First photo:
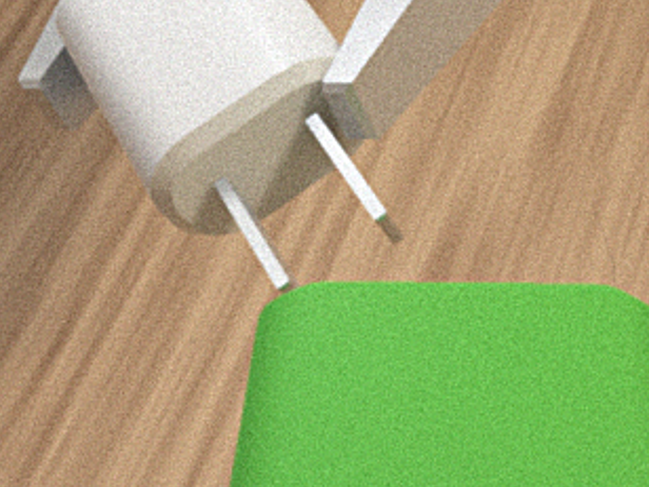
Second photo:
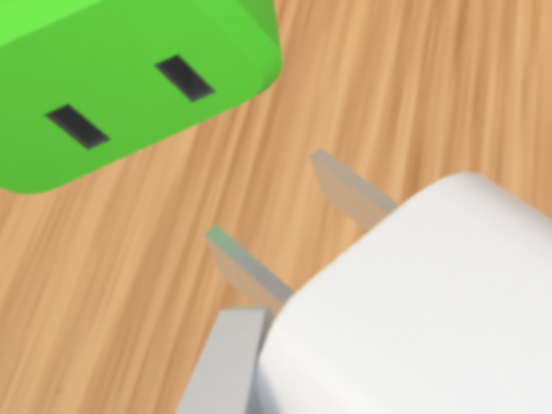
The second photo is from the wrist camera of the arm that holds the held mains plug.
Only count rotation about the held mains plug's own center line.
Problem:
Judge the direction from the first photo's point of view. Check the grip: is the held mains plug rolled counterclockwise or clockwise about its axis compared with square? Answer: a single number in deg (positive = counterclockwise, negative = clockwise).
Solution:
-9.2

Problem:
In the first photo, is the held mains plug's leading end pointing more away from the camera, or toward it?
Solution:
Toward
